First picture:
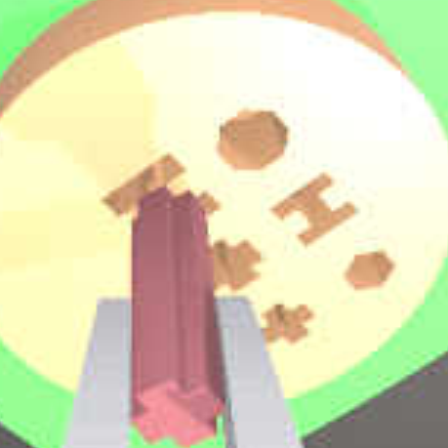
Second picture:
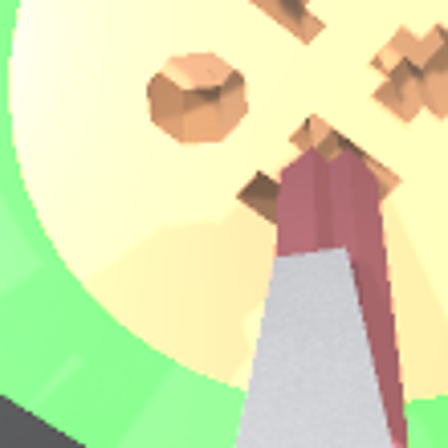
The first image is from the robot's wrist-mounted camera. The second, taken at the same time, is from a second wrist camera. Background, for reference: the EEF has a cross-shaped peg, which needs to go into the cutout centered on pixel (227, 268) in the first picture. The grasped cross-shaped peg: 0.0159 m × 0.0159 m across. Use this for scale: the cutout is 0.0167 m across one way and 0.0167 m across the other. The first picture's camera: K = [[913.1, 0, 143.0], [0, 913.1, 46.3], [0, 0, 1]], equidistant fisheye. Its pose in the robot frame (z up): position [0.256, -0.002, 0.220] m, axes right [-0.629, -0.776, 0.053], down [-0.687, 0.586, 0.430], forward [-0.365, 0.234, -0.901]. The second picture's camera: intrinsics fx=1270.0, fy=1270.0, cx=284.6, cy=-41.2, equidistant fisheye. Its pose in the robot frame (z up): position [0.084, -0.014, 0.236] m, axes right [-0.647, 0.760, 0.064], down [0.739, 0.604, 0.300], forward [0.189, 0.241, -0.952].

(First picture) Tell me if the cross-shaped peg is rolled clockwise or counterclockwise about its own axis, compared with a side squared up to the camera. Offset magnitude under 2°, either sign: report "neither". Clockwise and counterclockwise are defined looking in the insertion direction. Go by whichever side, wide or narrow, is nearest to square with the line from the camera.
counterclockwise

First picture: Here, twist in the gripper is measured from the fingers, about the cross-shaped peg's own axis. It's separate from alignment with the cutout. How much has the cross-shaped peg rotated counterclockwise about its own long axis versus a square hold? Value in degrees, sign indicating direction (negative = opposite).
32

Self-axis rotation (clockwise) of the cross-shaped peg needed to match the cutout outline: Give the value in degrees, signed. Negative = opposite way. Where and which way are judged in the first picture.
-8

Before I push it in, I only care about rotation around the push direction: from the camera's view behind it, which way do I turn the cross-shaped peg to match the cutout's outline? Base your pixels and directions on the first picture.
Counterclockwise

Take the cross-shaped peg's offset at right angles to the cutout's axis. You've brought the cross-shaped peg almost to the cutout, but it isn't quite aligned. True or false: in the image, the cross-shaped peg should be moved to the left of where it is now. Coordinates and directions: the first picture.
False

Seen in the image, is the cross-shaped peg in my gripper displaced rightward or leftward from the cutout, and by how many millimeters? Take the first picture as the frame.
Leftward, 12.0 mm

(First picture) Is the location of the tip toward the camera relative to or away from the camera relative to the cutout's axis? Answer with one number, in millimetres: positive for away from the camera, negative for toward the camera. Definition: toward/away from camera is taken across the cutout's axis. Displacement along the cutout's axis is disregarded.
-21.8

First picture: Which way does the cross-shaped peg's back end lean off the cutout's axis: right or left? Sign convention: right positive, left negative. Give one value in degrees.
-2

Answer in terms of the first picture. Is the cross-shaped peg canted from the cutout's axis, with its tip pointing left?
no

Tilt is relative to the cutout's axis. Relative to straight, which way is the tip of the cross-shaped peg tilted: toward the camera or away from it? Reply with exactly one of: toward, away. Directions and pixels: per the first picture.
away

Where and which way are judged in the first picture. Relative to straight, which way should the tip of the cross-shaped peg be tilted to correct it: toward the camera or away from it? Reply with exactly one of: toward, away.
toward
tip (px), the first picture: (168, 215)
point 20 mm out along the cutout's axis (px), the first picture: (238, 321)
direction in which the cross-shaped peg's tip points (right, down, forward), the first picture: [0.00, -0.36, 0.93]
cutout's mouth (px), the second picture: (423, 76)
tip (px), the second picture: (326, 188)
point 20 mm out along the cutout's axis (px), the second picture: (445, 126)
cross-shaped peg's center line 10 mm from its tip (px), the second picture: (328, 220)
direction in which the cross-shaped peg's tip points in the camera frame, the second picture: [0.00, -0.36, 0.93]
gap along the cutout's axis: 3.1 mm
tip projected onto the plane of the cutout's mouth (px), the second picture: (324, 179)
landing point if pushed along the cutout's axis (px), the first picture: (167, 207)
